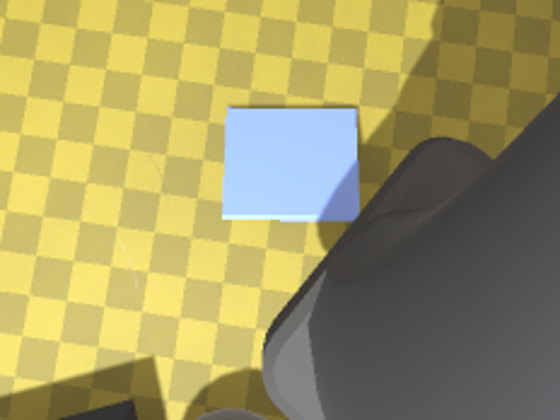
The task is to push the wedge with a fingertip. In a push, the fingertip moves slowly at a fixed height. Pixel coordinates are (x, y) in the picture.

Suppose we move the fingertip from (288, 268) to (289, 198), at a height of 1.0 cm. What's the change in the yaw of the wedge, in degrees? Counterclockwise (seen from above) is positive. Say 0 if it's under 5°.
0
